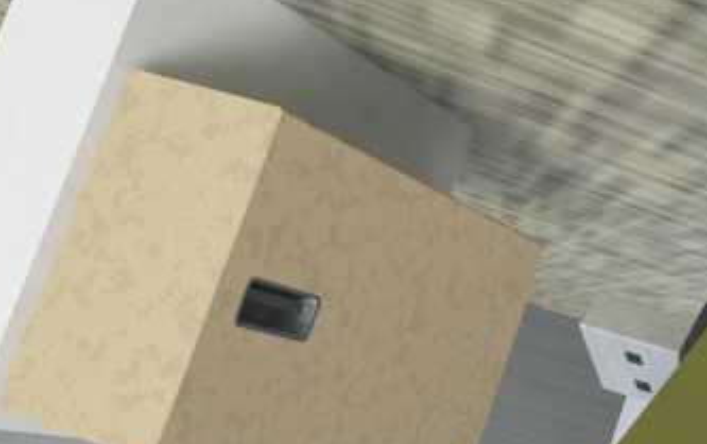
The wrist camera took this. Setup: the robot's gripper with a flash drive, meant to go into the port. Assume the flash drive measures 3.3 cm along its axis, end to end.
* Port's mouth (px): (279, 310)
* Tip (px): (599, 340)
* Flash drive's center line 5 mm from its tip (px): (642, 353)
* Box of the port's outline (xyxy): [236, 280, 318, 338]
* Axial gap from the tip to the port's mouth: 42 mm
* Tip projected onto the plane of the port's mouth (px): (274, 243)
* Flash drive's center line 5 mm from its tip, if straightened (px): (642, 353)
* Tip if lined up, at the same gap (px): (595, 411)

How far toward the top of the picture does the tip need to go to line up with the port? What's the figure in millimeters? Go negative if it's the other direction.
-7

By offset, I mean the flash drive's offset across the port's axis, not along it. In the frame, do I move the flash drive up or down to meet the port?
down

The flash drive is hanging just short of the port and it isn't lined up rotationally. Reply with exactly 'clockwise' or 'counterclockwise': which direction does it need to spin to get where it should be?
counterclockwise

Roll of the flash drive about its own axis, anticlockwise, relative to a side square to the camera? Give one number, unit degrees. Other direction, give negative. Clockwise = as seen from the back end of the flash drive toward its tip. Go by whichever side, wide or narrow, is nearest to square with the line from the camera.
-29

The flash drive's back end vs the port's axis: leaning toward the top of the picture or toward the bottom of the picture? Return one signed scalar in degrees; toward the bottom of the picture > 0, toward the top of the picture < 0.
0

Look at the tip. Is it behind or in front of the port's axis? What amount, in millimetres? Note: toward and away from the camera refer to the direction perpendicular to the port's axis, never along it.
In front, 5 mm

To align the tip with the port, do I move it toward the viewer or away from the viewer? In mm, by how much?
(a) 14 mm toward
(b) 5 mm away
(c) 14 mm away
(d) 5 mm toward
b
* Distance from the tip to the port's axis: 9 mm
